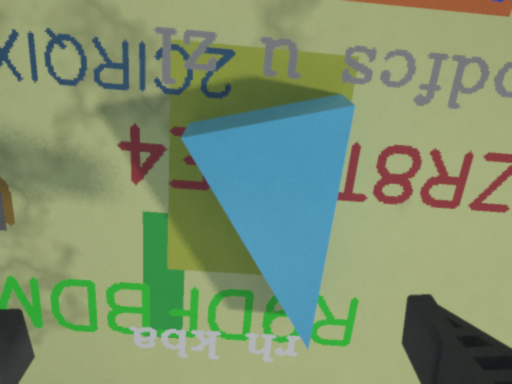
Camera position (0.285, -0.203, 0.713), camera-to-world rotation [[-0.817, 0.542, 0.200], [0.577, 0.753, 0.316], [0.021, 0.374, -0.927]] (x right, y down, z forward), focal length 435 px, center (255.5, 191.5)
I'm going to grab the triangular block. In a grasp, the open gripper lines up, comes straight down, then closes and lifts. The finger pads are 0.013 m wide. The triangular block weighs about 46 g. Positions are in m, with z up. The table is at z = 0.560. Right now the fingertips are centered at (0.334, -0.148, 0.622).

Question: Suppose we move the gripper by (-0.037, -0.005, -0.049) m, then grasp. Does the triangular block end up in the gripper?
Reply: Yes.

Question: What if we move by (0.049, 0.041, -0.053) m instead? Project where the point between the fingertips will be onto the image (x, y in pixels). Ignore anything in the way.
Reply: (192, 362)

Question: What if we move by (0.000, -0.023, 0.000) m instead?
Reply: (160, 264)
